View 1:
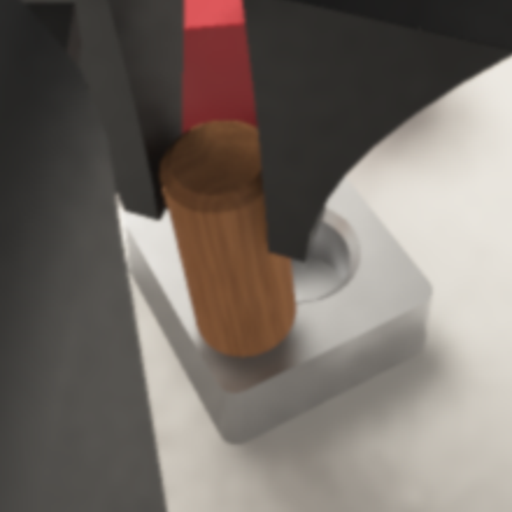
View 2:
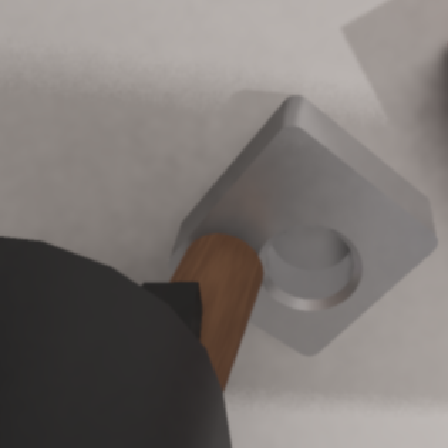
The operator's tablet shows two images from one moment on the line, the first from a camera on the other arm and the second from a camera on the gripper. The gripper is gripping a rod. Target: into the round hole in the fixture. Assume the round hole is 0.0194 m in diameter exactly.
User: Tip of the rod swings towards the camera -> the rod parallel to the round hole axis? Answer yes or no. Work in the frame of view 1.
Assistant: Yes
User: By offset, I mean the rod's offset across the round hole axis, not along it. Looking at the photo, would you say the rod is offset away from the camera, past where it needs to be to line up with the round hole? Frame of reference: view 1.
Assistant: No
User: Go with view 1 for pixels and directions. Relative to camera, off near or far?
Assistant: Near
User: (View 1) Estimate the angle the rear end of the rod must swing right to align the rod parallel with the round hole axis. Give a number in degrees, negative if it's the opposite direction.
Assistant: 5.2
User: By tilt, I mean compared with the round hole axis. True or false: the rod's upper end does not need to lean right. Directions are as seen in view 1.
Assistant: false
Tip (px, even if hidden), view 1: (246, 315)
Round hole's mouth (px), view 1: (297, 250)
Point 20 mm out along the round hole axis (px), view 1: (299, 174)
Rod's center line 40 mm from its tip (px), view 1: (218, 163)
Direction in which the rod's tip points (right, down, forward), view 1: [0.07, 0.74, 0.67]
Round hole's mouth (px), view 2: (309, 269)
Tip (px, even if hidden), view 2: (225, 265)
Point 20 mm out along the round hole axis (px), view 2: (306, 327)
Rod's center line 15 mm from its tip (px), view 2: (207, 304)
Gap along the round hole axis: 2.4 mm
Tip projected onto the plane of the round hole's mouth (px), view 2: (226, 258)
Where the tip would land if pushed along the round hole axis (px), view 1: (246, 324)
